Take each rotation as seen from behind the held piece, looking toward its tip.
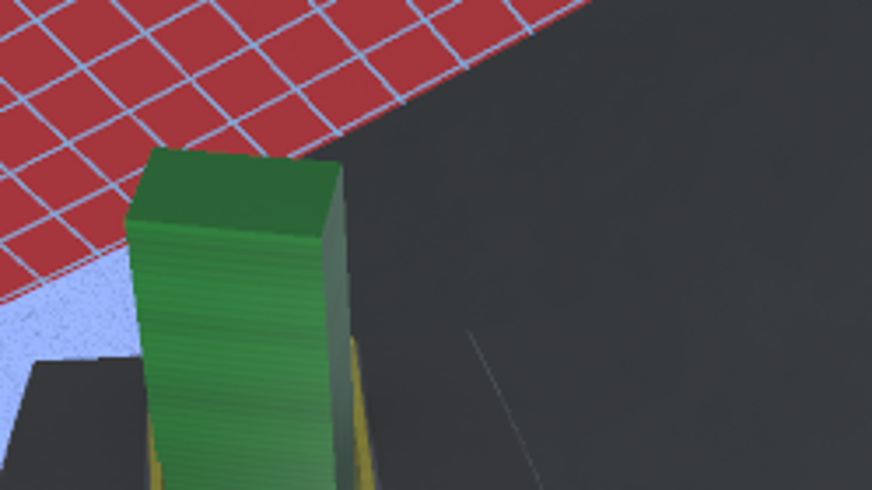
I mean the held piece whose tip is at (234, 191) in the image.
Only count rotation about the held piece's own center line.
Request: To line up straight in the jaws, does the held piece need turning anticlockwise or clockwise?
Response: clockwise

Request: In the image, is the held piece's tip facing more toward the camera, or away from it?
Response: toward
